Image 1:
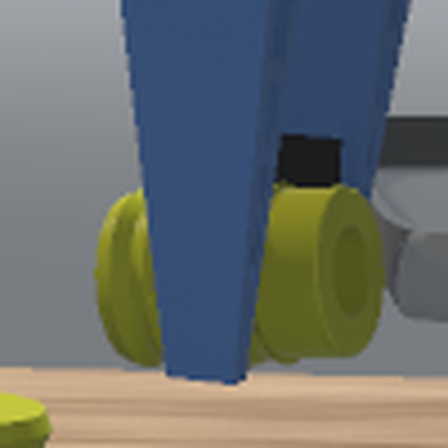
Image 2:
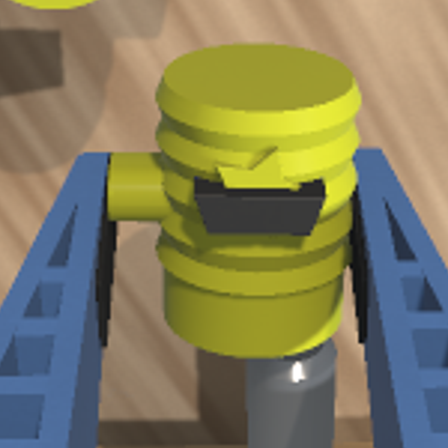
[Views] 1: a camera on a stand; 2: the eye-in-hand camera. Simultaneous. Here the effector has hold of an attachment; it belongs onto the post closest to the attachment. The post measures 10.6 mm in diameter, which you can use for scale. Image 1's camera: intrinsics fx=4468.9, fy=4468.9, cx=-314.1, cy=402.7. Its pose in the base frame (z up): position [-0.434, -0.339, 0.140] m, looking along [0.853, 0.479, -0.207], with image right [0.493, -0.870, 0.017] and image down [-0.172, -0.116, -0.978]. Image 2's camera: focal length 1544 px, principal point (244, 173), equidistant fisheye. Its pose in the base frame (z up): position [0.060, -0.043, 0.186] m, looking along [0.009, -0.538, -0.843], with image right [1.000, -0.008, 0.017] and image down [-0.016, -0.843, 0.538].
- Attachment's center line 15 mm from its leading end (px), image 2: (255, 194)
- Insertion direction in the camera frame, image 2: [0.01, 0.84, 0.54]
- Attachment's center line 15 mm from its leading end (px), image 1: (236, 275)
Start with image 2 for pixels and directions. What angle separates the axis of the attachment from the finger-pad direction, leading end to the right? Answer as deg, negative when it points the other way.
-2
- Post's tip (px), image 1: (400, 273)
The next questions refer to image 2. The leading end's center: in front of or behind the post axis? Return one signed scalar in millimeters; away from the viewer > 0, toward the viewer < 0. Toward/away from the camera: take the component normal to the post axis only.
-0.6
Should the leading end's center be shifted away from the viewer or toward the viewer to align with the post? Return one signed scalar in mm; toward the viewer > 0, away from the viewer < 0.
-0.6
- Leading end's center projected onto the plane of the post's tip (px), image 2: (252, 343)
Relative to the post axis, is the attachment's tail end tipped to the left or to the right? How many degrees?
2° right
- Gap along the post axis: 4.5 mm
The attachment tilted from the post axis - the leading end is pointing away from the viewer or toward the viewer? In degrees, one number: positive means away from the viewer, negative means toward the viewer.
-8
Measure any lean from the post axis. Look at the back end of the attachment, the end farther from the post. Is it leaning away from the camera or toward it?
Away
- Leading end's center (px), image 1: (351, 271)
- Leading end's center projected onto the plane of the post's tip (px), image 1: (387, 275)
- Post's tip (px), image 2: (291, 341)
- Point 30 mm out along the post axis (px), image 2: (294, 118)
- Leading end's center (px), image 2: (252, 313)
